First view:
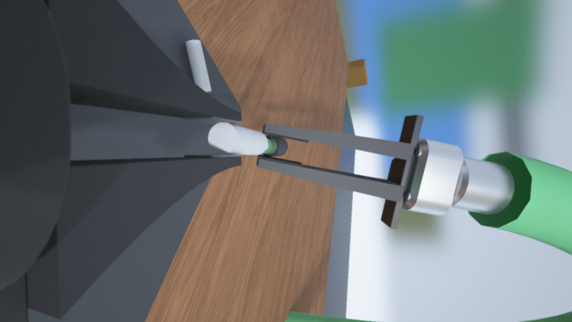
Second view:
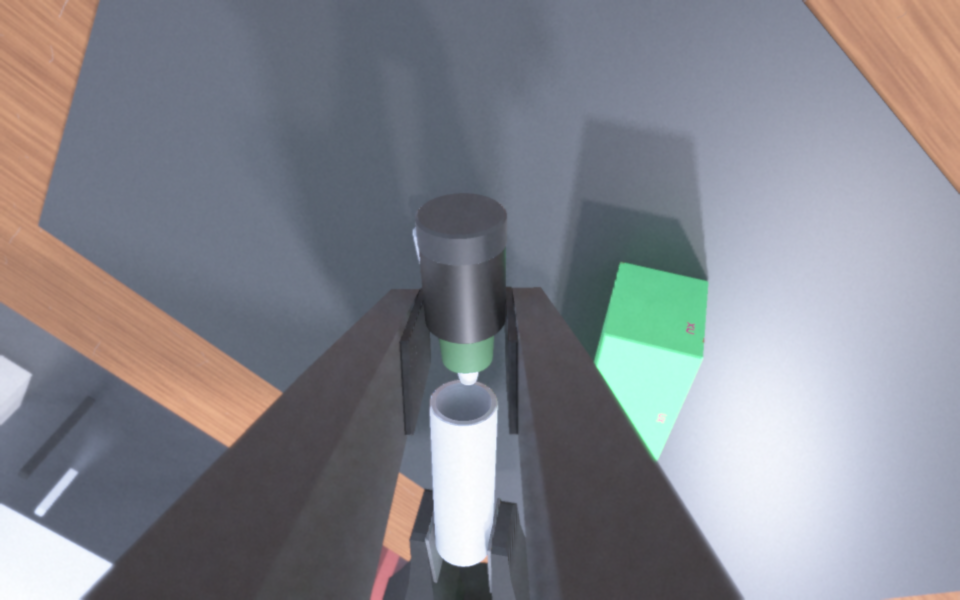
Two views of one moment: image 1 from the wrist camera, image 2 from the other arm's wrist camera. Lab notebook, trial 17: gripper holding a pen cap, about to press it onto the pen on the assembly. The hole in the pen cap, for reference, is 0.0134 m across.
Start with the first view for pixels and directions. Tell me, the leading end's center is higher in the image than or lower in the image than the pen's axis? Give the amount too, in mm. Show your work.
Leading end at [256, 143], pen at [261, 145]
Gap along the axis ≈ 7.9 mm
Pushed straight on, it lands at [260, 143]
Its miss has a component of 2.1 px toward the top of the picture
Scale that way ≈ 1.38 px/mm
Offset = 2.1 / 1.38 = 1.5 mm
Answer: 1.5 mm higher
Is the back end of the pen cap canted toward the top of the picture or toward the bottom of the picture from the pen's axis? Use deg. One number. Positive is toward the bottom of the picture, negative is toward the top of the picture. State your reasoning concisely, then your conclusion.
Leading end at [256, 143]
50 mm back along its center line: [225, 138]
If it were straight, that would be at [221, 141]
The difference has a component of 2.7 px toward the top of the picture
At about 1.94 px/mm, that's 2.7 / 1.94 = 1.4 mm
Its back end leans asin(1.4 / 50) = 2° that way, so its leading end points toward the bottom of the picture
Answer: -2
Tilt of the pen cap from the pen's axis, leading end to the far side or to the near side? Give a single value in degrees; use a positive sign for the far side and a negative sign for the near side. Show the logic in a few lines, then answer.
If it were straight, the pen cap would be seen about 21° from end-on
It's seen about 19° from end-on
Its back end leans 21 - 19 = 2° to the near side, so its leading end points to the far side
Answer: 2
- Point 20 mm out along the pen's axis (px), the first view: [250, 145]
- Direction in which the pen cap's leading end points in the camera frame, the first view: [0.21, -0.02, 0.98]
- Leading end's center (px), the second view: [463, 401]
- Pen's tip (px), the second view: [468, 379]
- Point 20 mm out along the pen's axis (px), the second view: [471, 438]
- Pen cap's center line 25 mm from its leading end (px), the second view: [463, 472]
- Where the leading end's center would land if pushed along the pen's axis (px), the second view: [462, 376]
